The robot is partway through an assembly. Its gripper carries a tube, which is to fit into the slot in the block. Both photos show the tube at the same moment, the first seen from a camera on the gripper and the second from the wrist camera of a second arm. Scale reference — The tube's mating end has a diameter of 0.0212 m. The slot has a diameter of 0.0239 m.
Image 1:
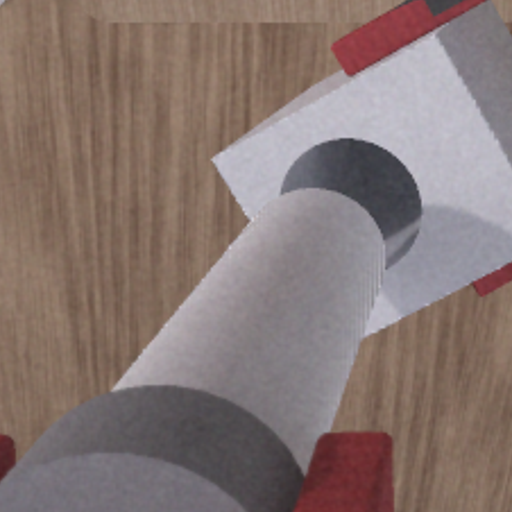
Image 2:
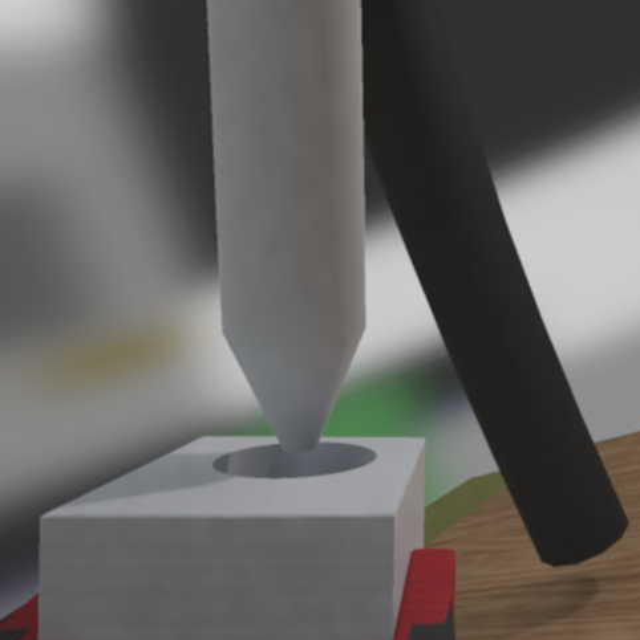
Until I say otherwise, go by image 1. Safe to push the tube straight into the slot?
Not yet. Tilt the tube's rear end 6° left and 2° down in the image, pivoting on its tip. Shift the tube 2 mm right and 2 mm up in the image. Then guide it straight in.
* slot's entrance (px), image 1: [350, 208]
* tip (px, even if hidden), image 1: [334, 221]
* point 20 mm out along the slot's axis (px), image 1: [317, 249]
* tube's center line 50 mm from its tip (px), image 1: [269, 337]
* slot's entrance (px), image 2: [297, 458]
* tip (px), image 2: [300, 446]
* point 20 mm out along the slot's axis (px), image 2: [300, 328]
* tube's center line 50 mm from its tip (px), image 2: [290, 124]
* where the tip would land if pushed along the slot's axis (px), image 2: [300, 453]
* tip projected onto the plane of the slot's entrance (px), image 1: [336, 219]
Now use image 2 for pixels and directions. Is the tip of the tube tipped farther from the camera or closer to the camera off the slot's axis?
farther
